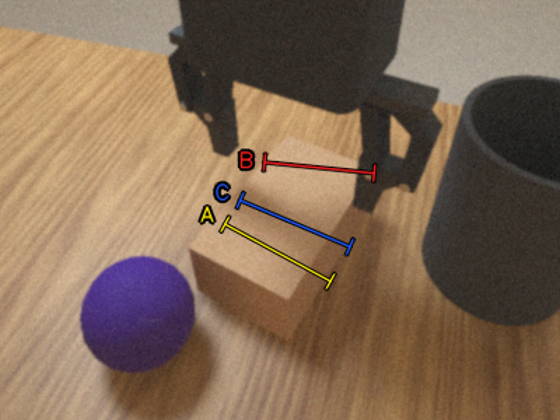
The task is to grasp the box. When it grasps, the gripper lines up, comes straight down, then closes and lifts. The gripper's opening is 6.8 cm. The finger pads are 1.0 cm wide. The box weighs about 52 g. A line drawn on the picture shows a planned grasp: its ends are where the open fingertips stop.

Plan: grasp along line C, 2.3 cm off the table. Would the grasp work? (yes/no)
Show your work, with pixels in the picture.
Open fingertips: (240, 200) and (349, 246)
Way in: clear.
The fingers overlap it by 1.6 cm from their tips.
Width at the pads: 5.6 cm
Once gripped, the pads press on it head-on.
Weight: about 52 g
Center of mass: (287, 227), 0.2 cm horizontally from the middle of where it's gripped
The pads can hold that.
Answer: yes
